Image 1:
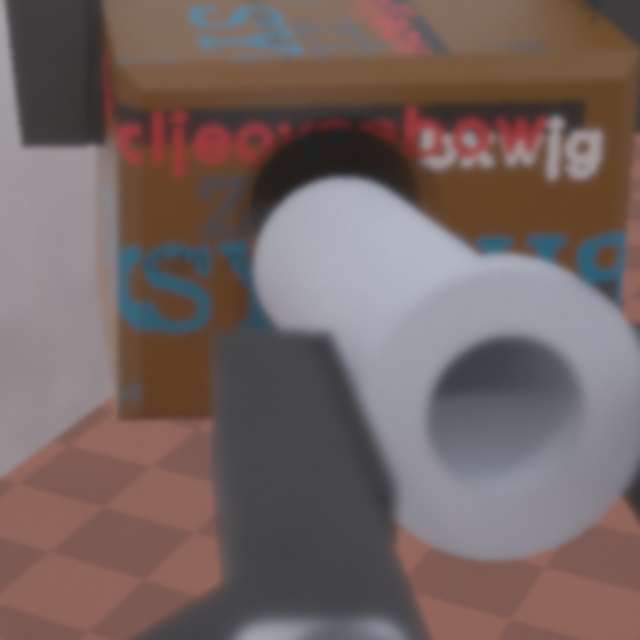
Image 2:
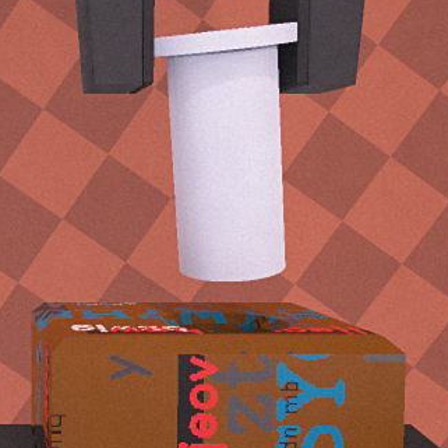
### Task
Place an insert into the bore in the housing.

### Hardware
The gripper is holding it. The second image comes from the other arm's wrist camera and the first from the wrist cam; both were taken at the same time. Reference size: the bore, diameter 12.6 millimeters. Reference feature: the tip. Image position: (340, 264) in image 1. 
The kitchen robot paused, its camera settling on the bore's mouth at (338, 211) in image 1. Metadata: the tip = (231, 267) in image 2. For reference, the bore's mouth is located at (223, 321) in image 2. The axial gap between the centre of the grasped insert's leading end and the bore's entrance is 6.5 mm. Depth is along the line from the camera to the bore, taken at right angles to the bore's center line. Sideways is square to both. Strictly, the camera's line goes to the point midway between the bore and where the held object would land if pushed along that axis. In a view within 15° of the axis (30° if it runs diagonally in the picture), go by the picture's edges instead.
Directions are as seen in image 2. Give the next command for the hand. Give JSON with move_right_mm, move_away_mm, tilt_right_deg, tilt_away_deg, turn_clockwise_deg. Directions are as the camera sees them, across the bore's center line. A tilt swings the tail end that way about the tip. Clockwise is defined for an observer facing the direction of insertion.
{"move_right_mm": -0.8, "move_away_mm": -1.4, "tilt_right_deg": 4, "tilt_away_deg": 10, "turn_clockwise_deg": 0}
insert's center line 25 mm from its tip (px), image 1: (483, 393)
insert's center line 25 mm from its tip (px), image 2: (220, 58)
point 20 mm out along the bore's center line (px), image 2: (226, 155)
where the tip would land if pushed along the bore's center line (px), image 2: (230, 320)
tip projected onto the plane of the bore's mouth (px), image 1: (321, 225)

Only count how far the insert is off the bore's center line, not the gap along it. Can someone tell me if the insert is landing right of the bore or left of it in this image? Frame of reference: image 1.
It's landing left of it.

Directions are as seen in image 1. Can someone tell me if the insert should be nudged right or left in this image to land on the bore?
It should be nudged right.
